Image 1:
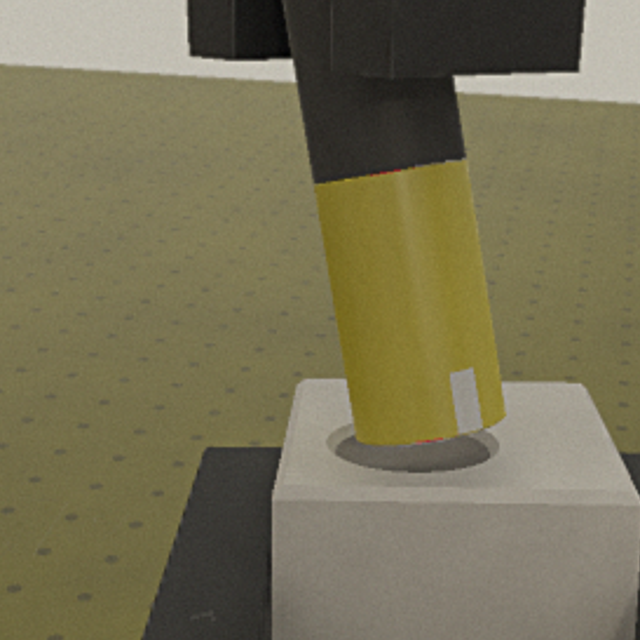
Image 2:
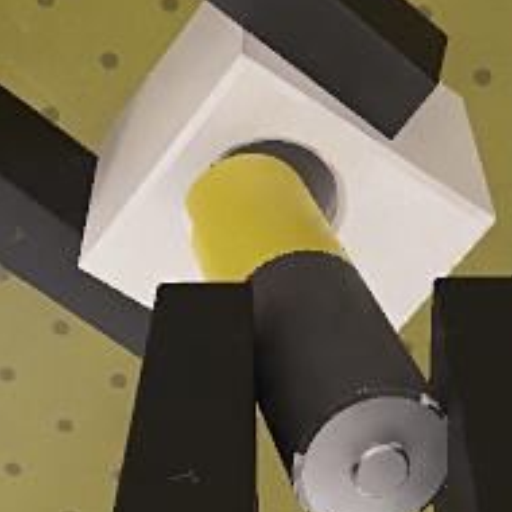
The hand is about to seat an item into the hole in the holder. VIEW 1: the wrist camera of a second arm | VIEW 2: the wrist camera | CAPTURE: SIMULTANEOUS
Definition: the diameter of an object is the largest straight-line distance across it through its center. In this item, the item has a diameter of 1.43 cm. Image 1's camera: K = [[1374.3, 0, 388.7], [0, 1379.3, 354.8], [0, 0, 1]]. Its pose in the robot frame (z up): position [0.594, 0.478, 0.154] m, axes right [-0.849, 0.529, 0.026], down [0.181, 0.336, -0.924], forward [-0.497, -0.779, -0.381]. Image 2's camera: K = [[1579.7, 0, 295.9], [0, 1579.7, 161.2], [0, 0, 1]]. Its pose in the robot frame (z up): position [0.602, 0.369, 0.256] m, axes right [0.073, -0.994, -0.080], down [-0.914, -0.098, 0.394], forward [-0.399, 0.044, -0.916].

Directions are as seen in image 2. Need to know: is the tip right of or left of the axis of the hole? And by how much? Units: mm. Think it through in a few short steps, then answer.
Tip at [245, 211], hole at [272, 203]
Gap along the axis ≈ 2.2 mm
Pushed straight in, it lands at [245, 202]
Its miss has a component of 27.2 px left
Scale that way ≈ 8.94 px/mm
Offset = 27.2 / 8.94 = 3.0 mm
So: 3.0 mm left

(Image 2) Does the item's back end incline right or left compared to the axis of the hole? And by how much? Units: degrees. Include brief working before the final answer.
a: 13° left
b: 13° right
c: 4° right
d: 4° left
Tip at [245, 211]
50 mm back along its center line: [377, 464]
If it were straight, that would be at [244, 505]
The difference has a component of 133.8 px right
At about 12.12 px/mm, that's 133.8 / 12.12 = 11.0 mm
Its back end leans asin(11.0 / 50) = 13° that way, so its tip points left
So: b

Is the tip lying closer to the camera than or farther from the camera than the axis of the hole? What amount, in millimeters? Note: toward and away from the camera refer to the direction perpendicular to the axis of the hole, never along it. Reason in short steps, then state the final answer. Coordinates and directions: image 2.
Image 2: tip at [245, 211], hole at [272, 203]
Image 1: tip at [431, 429], hole at [413, 442]
Let g be the gap along the axis, d the offset away from image 2's camera, and s the offset to the right in image 2
s ≈ -3.0 mm
In image 2 it looks 0.8 mm out along the axis: 0.48 g + 0.88 d + 0.02 s = 0.8
In image 1 it looks 1.2 mm out along the axis: 0.95 g + 0.2 d + 0.25 s = 1.2
Solving: g = 2.1 mm, d = -0.2 mm
So: 0.2 mm closer

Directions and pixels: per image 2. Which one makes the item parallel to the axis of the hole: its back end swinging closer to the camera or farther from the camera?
farther
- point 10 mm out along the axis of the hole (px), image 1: [415, 341]
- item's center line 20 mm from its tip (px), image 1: [397, 218]
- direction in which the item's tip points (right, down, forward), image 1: [0.16, 0.98, 0.12]
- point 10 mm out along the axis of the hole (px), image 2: [273, 248]
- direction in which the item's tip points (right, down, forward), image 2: [-0.25, -0.39, 0.89]
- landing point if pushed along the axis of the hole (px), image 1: [430, 451]

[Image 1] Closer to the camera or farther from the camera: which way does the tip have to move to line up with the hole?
farther

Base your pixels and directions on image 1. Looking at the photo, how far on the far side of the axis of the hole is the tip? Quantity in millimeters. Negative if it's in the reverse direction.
-2.5

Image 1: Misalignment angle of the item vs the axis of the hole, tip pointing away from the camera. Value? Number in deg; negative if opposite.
-8

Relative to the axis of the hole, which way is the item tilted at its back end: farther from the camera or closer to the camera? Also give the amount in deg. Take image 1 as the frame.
8° farther
